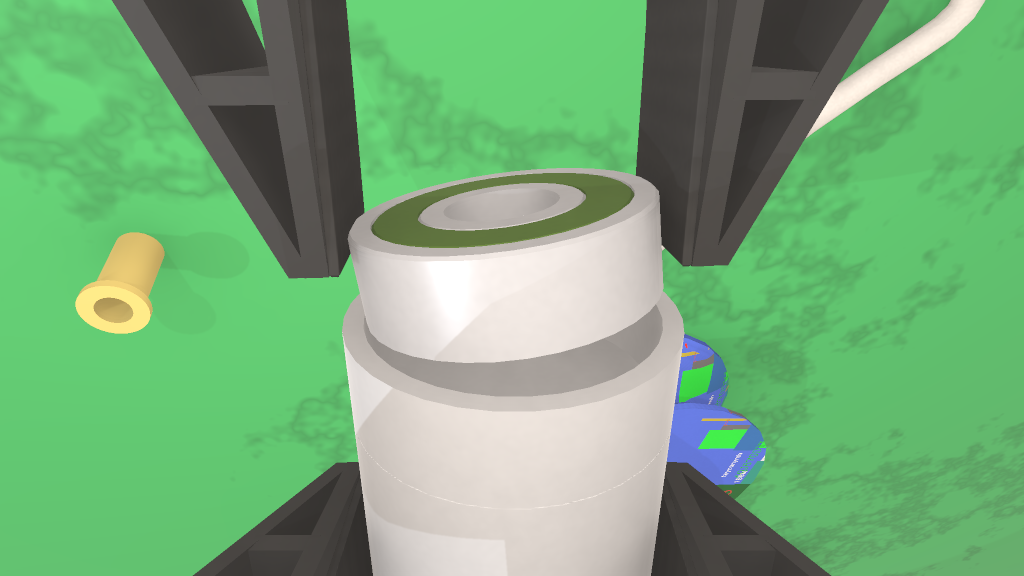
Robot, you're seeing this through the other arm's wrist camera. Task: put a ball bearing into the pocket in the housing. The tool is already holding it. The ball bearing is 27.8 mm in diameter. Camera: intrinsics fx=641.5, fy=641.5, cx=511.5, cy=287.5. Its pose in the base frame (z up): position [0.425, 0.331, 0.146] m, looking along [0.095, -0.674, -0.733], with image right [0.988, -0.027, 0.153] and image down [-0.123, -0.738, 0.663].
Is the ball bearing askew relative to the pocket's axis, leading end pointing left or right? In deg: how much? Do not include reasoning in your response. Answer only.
Right, 8°
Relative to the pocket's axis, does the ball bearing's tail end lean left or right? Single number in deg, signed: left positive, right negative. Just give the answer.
8
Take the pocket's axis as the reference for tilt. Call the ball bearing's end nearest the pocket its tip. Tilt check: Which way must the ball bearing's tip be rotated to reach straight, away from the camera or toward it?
The tip must be rotated 4° away from the camera.
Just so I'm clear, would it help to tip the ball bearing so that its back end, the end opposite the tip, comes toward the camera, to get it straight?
Yes
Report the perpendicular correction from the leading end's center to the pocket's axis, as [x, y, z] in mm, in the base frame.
[0.0, 0.0, 0.0]
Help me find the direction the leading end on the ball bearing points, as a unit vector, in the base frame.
[0.05, -0.93, 0.36]
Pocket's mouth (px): (513, 310)
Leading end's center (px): (513, 290)
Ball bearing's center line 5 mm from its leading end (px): (506, 240)
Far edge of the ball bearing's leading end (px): (514, 244)
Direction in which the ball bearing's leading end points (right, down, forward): [0.13, 0.92, 0.37]
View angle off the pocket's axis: 62°
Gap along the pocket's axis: 2.2 mm
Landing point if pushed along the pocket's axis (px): (513, 310)
